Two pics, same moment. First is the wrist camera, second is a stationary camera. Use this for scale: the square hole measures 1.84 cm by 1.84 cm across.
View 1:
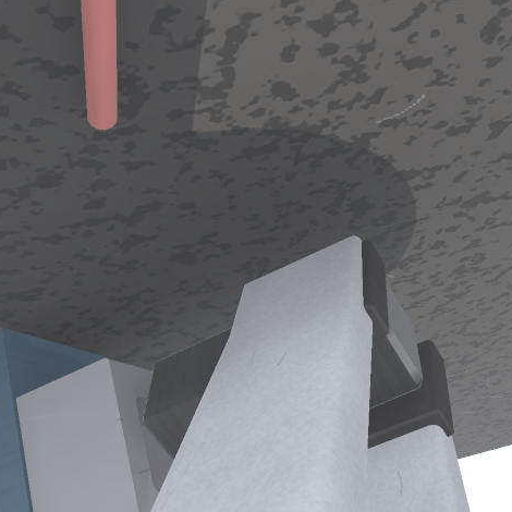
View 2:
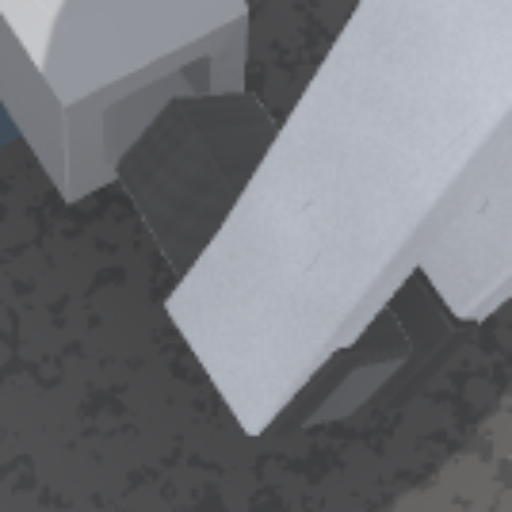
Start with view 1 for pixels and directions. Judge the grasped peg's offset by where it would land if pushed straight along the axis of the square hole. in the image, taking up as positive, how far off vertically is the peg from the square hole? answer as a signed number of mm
+4.2 mm
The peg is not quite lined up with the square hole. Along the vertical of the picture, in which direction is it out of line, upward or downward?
Upward
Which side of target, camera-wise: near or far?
Near.
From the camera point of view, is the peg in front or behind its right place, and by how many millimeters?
In front, 1.5 mm
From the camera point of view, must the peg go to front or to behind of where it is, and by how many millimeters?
To behind, 1.5 mm
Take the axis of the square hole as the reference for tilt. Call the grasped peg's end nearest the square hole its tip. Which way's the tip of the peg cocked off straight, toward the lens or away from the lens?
Toward
